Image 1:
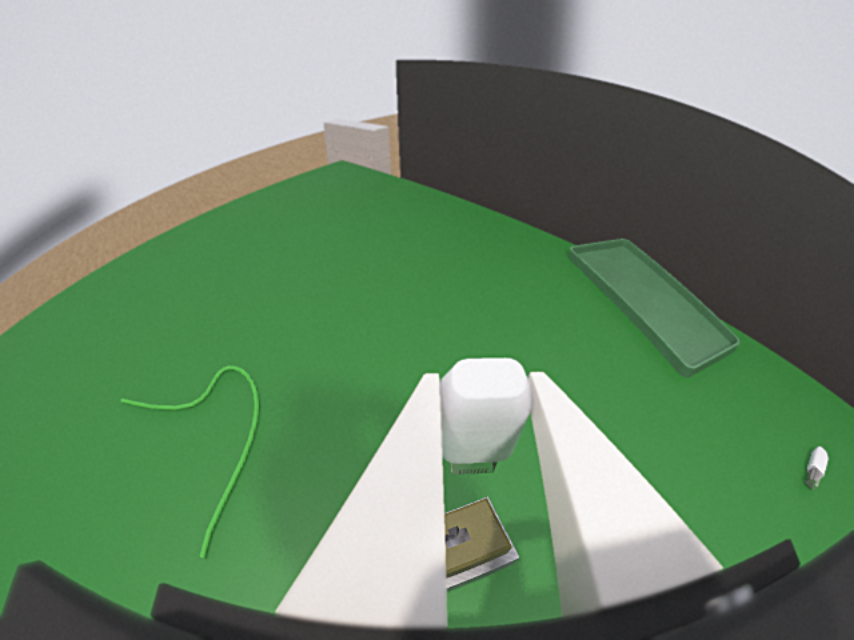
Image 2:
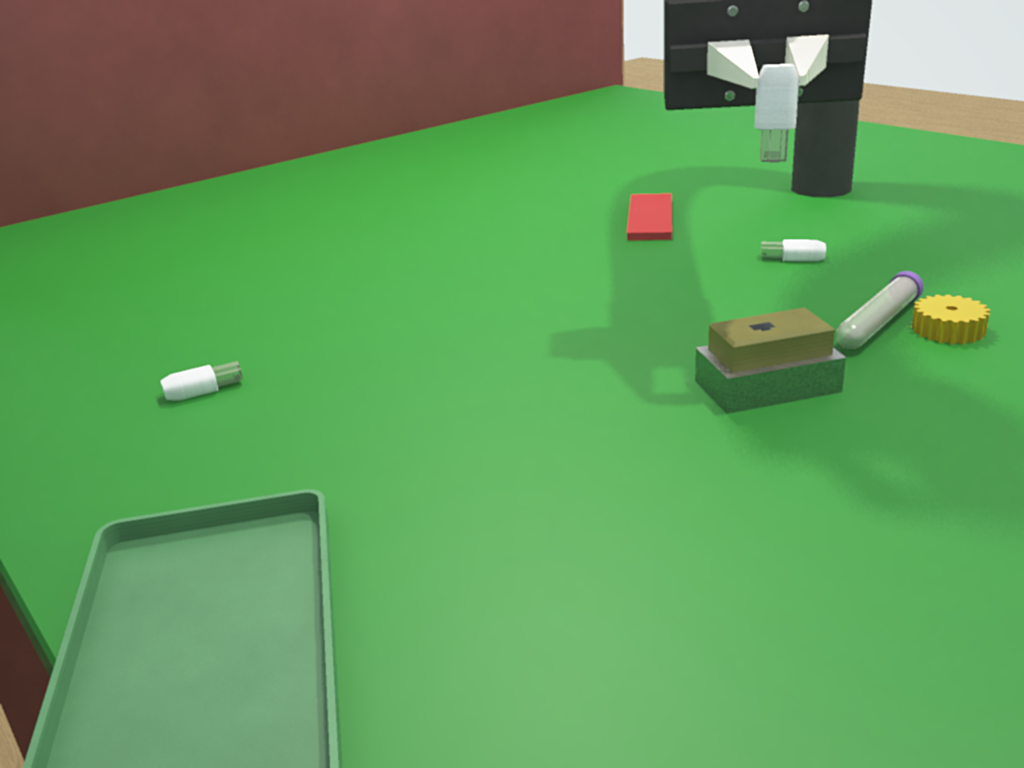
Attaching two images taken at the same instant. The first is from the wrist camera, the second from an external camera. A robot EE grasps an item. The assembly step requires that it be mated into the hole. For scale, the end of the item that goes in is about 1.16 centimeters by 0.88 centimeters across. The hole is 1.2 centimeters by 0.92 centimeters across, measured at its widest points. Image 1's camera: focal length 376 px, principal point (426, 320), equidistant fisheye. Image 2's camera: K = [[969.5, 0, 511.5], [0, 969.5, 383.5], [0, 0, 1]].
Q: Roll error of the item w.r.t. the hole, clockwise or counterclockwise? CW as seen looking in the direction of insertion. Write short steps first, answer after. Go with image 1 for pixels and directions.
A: Across its leading end, its midline runs from (450, 463) to (492, 462)
Matched to the hole, that would run from (452, 470) to (490, 455)
So it's rolled about 21° clockwise
Final answer: Clockwise
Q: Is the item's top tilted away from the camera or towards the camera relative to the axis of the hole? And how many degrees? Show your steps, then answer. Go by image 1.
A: If it were straight, the item would be seen about 27° from end-on
It's seen about 21° from end-on
Its top leans 27 - 21 = 6° towards the camera, so its leading end points away from the camera
Final answer: 6° towards
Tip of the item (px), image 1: (471, 463)
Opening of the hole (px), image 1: (456, 537)
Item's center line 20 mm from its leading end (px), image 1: (478, 432)
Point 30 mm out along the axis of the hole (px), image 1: (461, 519)
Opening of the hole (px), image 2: (761, 326)
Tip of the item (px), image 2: (772, 160)
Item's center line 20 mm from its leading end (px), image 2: (775, 117)
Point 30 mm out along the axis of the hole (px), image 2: (765, 271)
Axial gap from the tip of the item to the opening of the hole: 85.5 mm
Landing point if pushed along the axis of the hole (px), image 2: (762, 325)
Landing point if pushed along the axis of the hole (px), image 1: (455, 540)
